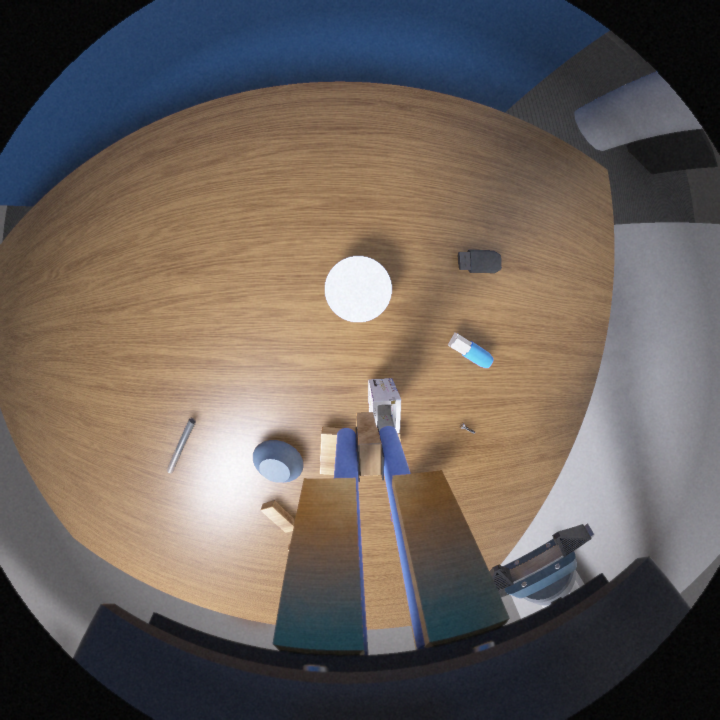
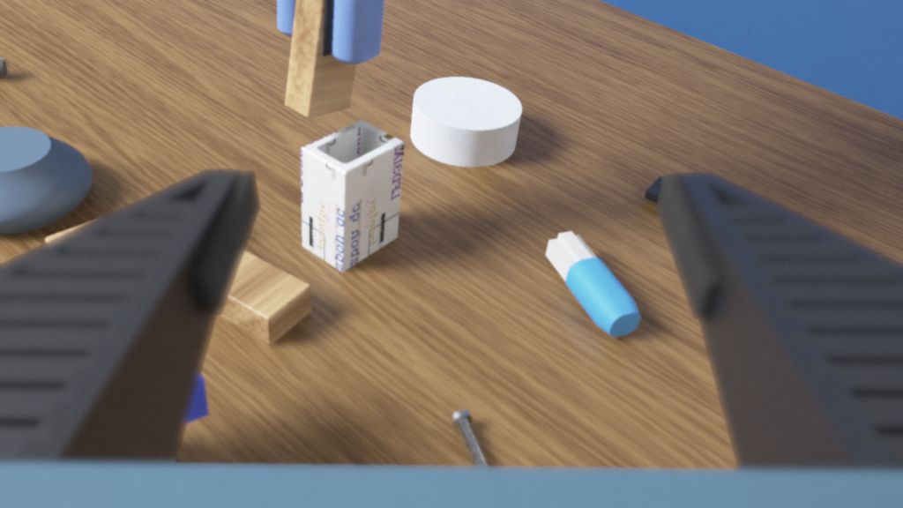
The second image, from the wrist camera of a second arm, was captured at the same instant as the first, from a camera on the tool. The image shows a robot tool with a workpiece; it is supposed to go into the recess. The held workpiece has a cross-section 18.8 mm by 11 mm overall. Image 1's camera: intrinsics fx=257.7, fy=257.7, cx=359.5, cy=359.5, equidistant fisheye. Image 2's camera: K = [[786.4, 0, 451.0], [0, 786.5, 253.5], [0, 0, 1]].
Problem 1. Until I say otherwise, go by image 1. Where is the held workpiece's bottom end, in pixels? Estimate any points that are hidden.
(364, 425)
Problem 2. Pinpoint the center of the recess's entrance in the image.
(386, 417)
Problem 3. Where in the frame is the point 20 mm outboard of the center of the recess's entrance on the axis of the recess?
(391, 434)
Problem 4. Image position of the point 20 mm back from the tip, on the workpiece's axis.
(366, 437)
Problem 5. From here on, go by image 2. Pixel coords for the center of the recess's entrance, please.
(353, 144)
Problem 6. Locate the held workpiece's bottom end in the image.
(317, 107)
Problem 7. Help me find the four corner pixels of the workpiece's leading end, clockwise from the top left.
(286, 106), (326, 97), (348, 108), (308, 118)
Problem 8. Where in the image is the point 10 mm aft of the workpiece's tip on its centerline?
(321, 77)
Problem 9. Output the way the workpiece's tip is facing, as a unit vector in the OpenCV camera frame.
[-0.21, 0.84, 0.50]
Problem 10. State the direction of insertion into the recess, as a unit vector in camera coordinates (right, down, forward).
[-0.11, 0.77, 0.62]
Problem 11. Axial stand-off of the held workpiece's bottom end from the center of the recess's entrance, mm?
6.7 mm
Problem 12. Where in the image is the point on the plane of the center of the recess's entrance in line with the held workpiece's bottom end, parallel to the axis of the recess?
(317, 126)
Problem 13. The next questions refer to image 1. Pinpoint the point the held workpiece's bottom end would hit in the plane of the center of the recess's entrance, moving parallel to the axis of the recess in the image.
(364, 419)
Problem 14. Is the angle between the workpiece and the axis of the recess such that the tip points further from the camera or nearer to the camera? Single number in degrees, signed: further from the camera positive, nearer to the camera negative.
10
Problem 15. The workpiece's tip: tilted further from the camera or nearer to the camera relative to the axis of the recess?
Further
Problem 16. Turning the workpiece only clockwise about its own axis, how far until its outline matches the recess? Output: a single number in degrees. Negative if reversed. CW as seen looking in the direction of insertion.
0
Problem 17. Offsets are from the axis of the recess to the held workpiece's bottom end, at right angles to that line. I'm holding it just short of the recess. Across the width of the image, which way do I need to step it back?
To the right.
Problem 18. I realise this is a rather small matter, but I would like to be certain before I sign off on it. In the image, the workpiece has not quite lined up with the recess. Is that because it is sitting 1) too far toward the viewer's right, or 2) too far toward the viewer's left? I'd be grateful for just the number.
2
